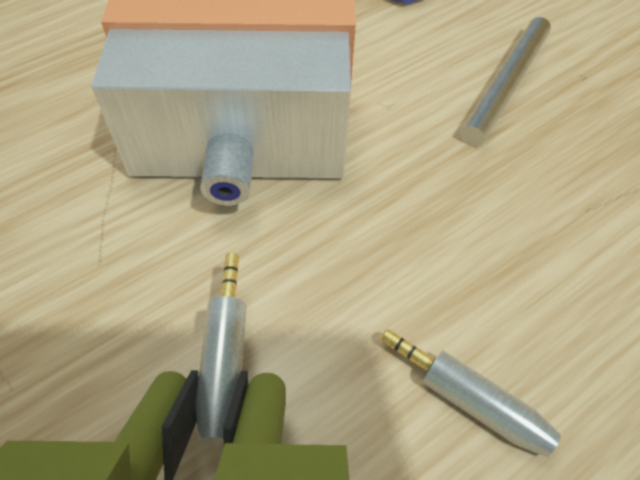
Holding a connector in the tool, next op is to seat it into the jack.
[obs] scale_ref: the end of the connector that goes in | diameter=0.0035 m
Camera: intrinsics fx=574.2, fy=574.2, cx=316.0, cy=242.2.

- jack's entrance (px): [225, 191]
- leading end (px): [232, 254]
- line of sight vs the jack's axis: 53°
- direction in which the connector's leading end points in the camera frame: [0.01, -0.84, 0.55]
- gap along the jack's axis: 19.8 mm
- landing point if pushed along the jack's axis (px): [238, 191]
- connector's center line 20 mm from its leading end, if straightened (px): [224, 329]
